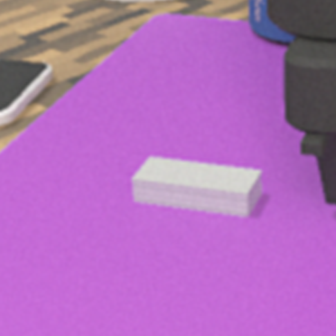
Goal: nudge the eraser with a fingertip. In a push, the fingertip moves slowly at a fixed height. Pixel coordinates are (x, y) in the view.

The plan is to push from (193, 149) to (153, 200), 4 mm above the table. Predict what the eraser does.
It slides, and turns counterclockwise by about 50° (seen from above).
